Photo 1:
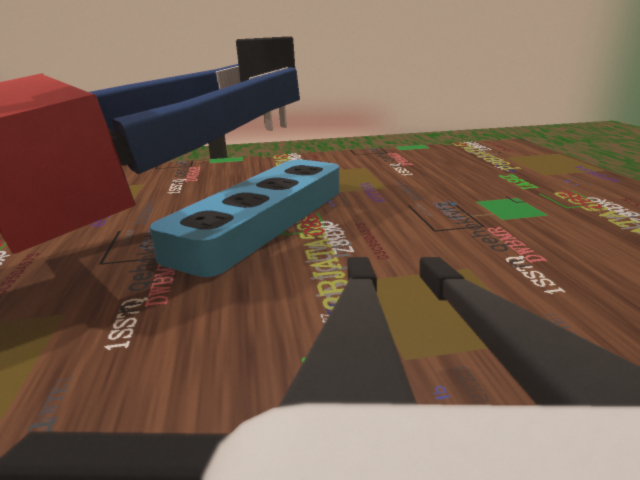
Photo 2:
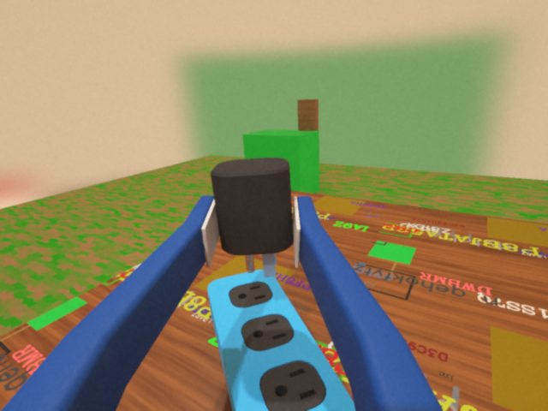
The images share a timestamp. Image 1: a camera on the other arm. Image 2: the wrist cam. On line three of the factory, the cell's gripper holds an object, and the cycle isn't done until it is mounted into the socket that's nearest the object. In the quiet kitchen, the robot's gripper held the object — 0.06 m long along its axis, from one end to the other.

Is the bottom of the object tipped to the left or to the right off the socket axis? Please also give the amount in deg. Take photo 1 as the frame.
right, 1°
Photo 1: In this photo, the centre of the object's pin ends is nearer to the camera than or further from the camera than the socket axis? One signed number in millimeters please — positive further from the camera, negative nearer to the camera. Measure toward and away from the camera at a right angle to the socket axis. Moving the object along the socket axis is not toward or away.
+0.3
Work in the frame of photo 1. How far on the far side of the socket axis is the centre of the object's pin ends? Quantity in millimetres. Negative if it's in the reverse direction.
+0.3
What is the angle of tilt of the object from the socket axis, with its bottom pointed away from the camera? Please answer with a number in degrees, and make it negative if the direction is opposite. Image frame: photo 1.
0
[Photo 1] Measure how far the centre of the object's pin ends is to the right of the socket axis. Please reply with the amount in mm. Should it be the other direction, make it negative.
-0.9
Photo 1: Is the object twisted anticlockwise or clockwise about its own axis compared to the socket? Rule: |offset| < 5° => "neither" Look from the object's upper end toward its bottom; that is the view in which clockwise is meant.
clockwise
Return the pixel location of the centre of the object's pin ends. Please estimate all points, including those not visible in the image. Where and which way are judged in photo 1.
[272, 128]
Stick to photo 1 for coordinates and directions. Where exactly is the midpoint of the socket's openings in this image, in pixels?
[277, 183]
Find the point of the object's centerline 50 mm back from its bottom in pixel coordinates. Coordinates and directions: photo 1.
[265, 54]
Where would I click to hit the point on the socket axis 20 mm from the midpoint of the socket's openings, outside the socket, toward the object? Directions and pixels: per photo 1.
[275, 158]
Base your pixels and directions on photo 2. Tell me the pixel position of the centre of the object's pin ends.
[261, 270]
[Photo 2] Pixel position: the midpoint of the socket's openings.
[267, 331]
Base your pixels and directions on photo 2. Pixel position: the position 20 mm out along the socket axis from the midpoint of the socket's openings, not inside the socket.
[265, 303]
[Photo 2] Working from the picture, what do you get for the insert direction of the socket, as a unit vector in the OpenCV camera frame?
[0.05, 0.94, 0.33]
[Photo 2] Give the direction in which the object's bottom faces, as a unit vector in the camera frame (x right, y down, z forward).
[0.07, 0.94, 0.35]
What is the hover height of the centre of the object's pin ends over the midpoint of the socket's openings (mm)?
42.2 mm
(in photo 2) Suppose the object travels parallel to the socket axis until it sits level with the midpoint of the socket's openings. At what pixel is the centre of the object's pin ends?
[265, 331]
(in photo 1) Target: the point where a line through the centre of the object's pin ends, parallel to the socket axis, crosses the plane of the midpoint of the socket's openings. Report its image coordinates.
[276, 183]
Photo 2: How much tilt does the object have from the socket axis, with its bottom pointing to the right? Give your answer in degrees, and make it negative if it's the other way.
+1
